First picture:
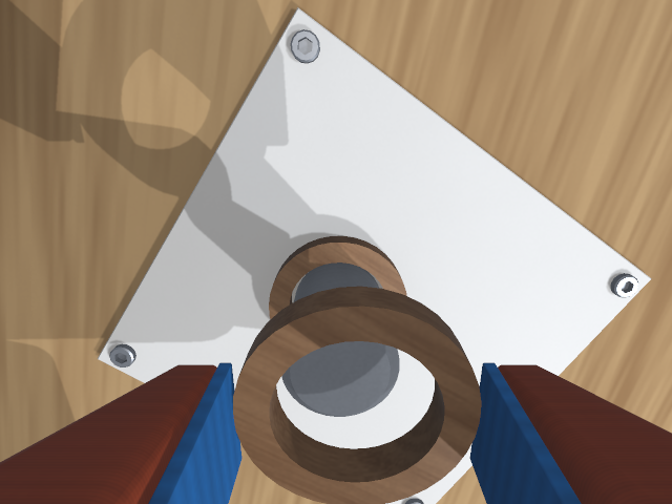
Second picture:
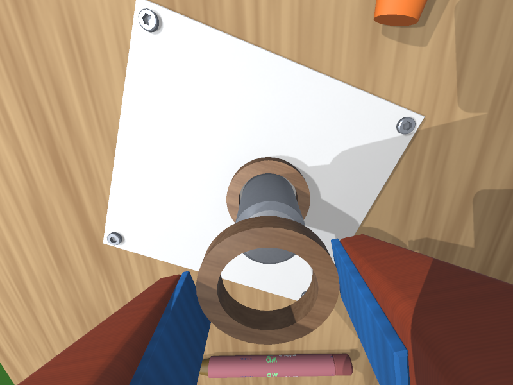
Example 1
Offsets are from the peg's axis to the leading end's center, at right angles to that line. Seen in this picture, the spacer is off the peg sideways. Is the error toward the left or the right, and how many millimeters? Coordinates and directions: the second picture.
Toward the left, 1.2 mm

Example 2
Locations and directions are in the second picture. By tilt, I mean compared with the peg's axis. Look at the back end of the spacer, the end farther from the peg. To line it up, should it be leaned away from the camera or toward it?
Away

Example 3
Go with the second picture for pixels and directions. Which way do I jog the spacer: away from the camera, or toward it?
toward

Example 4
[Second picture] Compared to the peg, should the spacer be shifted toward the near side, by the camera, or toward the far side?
Toward the near side, 4.7 mm.
